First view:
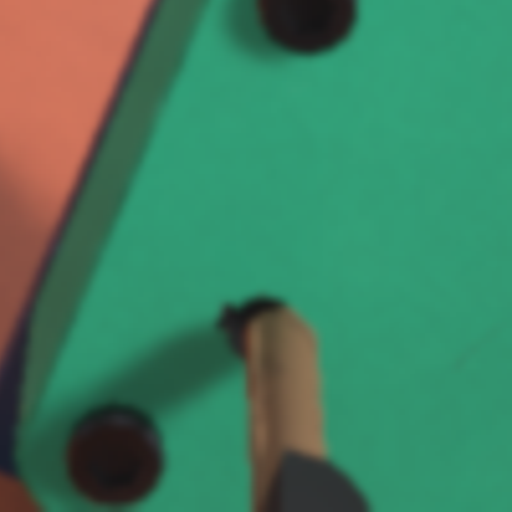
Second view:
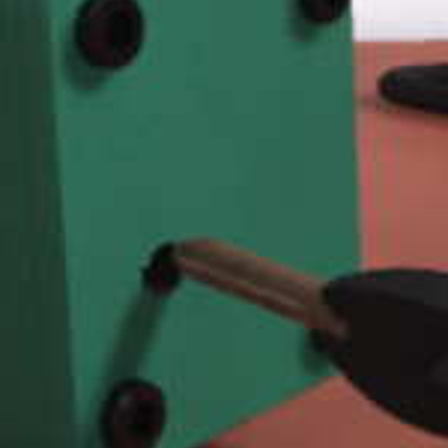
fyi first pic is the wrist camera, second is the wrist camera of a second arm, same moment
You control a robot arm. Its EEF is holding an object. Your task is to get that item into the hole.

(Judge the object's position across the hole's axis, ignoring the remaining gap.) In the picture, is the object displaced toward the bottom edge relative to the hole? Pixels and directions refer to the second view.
No

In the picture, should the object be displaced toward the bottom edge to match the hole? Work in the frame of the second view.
Yes

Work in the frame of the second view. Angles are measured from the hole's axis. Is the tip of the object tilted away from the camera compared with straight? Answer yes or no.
no

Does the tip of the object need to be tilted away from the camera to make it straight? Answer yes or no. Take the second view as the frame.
yes

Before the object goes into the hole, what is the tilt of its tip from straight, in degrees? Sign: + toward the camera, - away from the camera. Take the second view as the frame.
+10°

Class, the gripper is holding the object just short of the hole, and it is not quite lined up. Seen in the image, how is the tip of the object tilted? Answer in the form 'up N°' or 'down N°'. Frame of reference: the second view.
up 8°

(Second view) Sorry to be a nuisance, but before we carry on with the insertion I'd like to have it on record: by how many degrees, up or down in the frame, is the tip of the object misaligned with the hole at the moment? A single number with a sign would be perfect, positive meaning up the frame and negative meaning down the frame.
+8°
